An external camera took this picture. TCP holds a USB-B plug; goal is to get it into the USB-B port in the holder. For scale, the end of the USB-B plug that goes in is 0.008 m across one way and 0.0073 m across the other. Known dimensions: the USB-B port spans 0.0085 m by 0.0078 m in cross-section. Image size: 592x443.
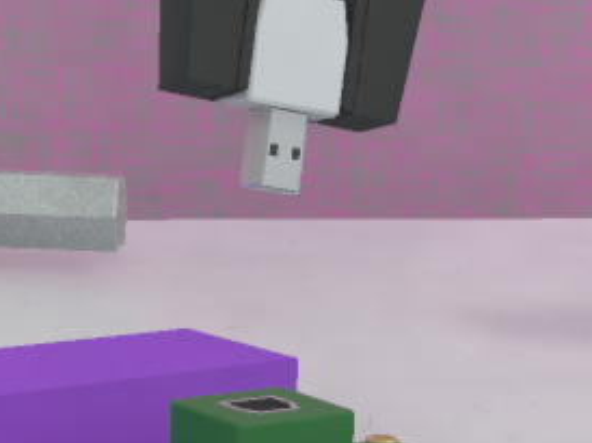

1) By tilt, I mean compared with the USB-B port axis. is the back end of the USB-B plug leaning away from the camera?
yes
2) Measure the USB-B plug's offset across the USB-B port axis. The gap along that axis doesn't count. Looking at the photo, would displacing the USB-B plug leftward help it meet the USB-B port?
Yes
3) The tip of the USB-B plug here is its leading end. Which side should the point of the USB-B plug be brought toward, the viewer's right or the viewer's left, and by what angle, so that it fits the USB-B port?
The viewer's right, 6°
